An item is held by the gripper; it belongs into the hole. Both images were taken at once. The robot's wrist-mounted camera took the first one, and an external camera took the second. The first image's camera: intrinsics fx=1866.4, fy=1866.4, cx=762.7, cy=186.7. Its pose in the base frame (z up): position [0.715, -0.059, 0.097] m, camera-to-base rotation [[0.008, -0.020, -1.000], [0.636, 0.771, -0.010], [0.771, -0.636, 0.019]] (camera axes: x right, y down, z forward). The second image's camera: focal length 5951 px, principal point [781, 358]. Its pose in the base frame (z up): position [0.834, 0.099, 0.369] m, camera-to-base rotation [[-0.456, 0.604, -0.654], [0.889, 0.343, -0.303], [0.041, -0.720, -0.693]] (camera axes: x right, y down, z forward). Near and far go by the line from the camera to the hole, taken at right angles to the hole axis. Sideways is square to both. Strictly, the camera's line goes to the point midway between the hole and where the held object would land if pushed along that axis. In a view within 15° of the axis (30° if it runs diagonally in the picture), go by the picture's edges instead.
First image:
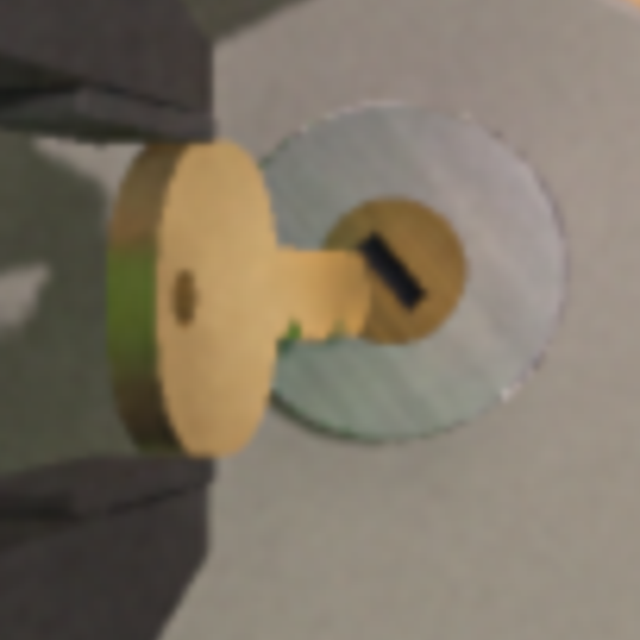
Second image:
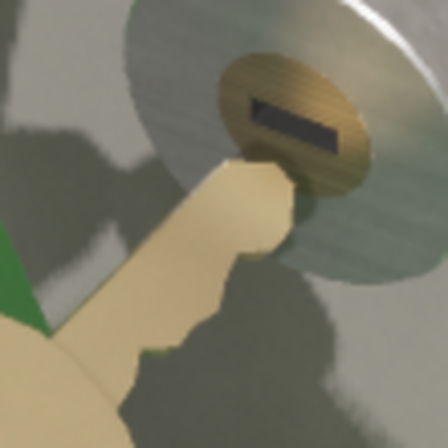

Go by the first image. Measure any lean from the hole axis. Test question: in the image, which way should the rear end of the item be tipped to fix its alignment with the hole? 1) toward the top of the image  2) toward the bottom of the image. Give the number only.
2
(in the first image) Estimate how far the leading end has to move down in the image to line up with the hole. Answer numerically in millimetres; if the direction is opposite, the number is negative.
-2
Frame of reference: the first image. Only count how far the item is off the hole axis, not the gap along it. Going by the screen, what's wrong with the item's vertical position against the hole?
It's low
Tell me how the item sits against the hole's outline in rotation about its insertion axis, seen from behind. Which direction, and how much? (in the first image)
Clockwise, 38.6 degrees
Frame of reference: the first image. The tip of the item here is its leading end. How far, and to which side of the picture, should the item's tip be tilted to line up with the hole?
5.3° to the left
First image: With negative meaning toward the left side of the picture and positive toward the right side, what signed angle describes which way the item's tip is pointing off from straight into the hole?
+5.3°
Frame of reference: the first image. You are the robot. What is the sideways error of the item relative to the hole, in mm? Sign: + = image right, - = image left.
-3 mm
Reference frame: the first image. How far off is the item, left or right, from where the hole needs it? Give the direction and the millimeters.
3 mm left
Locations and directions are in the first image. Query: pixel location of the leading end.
[355, 296]
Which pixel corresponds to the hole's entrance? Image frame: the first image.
[392, 271]
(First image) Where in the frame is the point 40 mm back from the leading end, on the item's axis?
[176, 298]
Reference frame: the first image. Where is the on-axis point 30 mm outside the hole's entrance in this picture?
[315, 281]
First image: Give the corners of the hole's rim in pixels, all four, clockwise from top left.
[353, 247], [376, 228], [430, 294], [408, 313]
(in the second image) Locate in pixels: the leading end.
[276, 179]
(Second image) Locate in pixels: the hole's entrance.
[294, 125]
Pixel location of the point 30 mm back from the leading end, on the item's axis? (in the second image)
[36, 423]
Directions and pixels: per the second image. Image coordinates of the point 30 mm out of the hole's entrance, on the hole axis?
[82, 366]
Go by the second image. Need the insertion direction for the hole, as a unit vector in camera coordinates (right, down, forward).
[0.46, -0.60, 0.65]
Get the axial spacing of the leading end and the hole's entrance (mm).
3 mm
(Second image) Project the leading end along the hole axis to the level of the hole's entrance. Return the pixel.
[294, 159]
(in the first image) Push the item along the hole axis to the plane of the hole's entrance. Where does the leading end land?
[361, 295]
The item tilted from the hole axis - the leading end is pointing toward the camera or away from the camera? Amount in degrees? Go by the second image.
toward, 5.0°
